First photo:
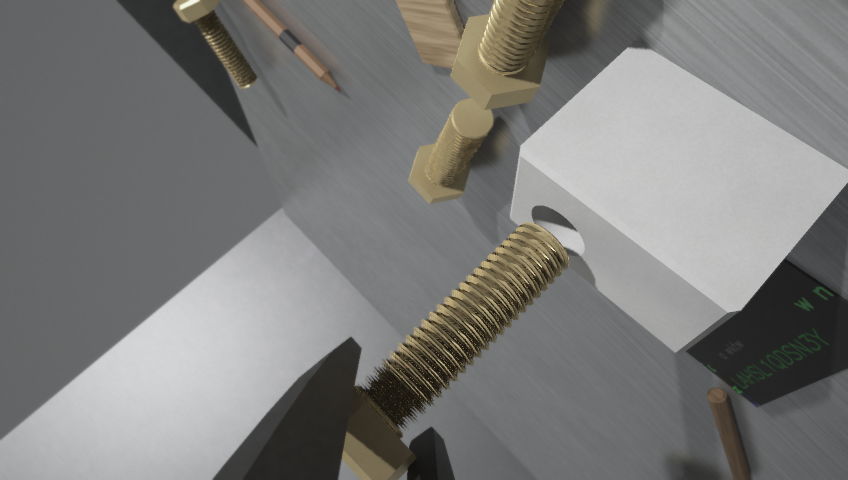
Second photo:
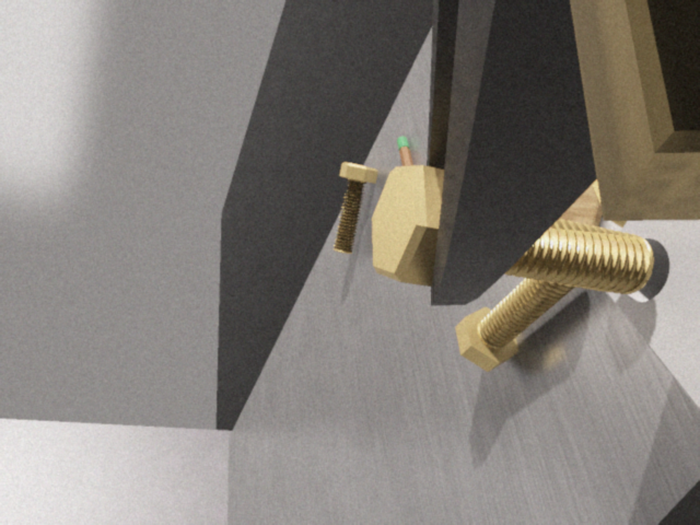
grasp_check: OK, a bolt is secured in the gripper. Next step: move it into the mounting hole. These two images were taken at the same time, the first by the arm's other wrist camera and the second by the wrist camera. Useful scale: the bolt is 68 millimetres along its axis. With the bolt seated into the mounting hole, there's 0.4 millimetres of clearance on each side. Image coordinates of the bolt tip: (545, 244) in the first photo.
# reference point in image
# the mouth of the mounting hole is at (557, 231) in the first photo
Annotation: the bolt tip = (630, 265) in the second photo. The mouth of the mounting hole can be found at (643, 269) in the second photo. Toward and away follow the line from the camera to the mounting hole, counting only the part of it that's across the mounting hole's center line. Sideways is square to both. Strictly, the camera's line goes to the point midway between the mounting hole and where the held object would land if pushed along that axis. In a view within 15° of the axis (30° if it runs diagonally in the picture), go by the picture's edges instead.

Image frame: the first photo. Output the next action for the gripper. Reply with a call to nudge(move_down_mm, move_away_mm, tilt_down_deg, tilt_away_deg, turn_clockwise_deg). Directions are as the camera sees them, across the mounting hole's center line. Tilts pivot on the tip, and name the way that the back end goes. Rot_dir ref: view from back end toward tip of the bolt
nudge(-0.3, 1.1, 0, 0, 0)
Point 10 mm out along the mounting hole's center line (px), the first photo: (530, 257)
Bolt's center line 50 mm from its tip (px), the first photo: (398, 390)
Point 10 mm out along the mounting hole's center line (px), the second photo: (613, 264)
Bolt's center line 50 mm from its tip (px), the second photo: (462, 234)
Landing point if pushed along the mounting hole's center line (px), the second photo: (646, 268)
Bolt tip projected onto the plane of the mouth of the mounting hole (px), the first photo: (559, 230)
